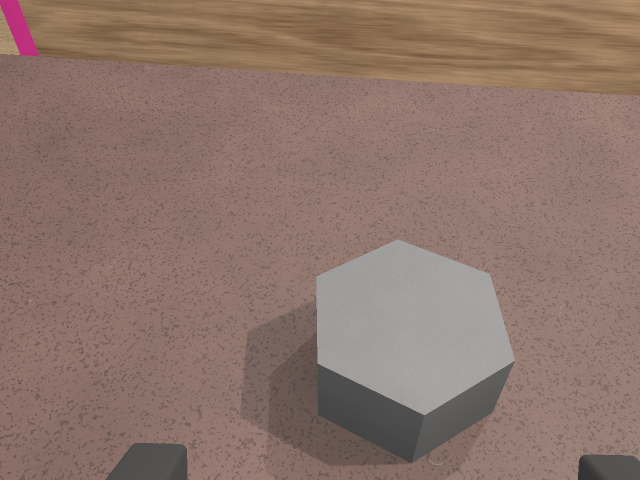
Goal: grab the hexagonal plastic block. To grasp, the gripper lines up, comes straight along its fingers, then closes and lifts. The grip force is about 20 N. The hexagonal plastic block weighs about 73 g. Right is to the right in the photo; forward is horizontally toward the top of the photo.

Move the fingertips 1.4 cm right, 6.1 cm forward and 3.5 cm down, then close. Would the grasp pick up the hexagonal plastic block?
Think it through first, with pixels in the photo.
Open fingertips: (285, 318) and (525, 323)
Their height above the table: 2.6 cm
Way in: clear.
The fingers overlap it by 1.1 cm from their tips.
Width at the pads: 5.5 cm
Once gripped, the pads press on it head-on.
Weight: about 73 g
Center of mass: (404, 344)
The pads can hold that.
Answer: Yes.

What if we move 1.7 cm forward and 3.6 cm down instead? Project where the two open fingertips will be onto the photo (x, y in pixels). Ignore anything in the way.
(222, 458) and (510, 466)

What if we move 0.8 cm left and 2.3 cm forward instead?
(170, 360) and (508, 368)

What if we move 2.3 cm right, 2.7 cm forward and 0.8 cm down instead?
(312, 367) and (630, 374)

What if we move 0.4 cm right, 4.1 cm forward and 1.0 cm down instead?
(237, 324) and (530, 330)
